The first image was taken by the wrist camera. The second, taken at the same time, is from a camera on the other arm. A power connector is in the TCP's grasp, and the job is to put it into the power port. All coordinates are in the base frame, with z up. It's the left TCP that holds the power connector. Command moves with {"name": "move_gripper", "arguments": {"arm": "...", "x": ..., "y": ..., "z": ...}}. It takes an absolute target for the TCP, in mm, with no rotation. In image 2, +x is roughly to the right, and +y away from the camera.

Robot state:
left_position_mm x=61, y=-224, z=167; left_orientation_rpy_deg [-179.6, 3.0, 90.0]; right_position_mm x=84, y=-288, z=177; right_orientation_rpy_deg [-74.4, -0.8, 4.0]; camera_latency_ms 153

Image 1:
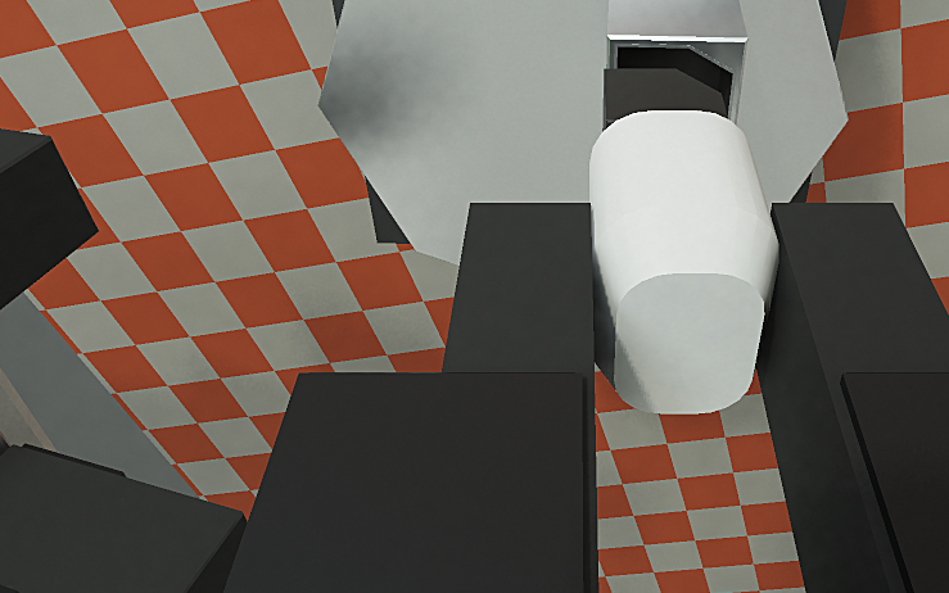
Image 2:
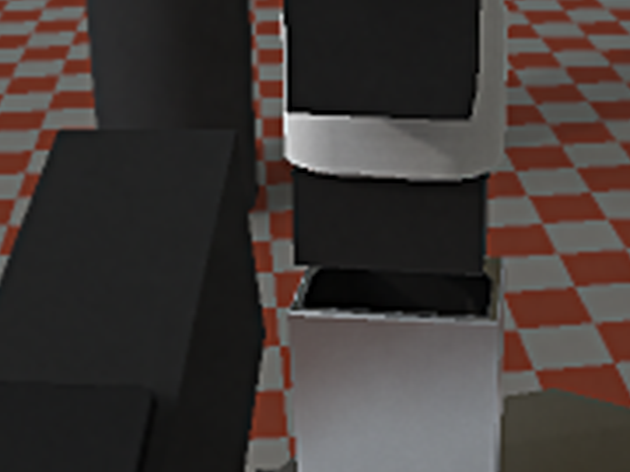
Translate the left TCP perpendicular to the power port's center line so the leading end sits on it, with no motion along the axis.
{"name": "move_gripper", "arguments": {"arm": "left", "x": 61, "y": -222, "z": 167}}
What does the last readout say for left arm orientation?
[-179.6, 3.0, 90.0]
